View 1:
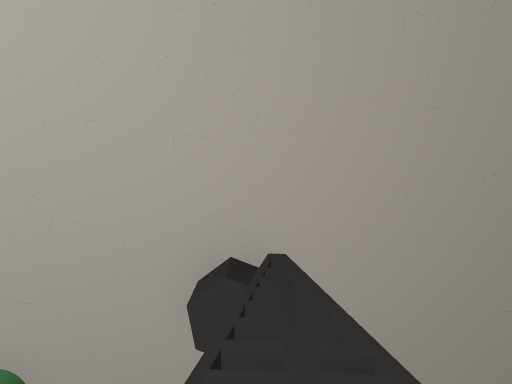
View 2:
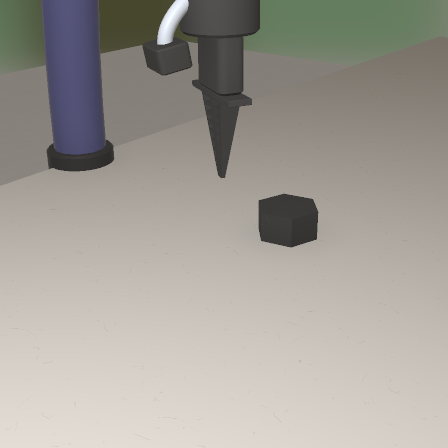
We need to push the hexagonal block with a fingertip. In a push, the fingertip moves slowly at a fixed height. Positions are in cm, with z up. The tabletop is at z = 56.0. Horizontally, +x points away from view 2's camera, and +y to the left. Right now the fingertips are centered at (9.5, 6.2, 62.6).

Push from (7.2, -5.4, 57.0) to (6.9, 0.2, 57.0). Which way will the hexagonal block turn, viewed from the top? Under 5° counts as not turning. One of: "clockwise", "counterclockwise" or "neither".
clockwise
